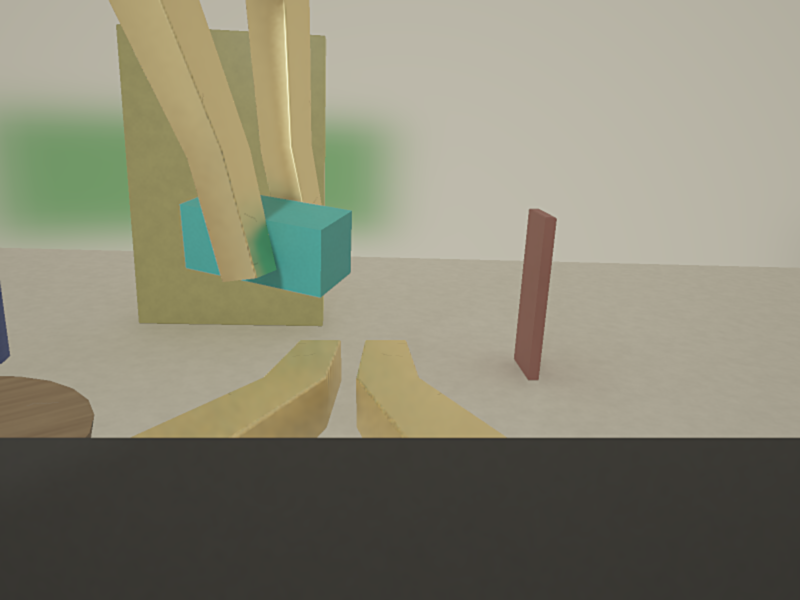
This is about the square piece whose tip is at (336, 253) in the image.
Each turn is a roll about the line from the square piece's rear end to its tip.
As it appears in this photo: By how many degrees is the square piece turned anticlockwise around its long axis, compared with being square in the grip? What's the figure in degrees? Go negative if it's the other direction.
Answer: +8

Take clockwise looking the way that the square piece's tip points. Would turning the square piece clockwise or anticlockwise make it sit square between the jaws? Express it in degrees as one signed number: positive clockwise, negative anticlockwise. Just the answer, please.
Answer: -8

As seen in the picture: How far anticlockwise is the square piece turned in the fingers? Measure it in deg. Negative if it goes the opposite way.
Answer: +8

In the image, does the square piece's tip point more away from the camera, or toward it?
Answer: toward
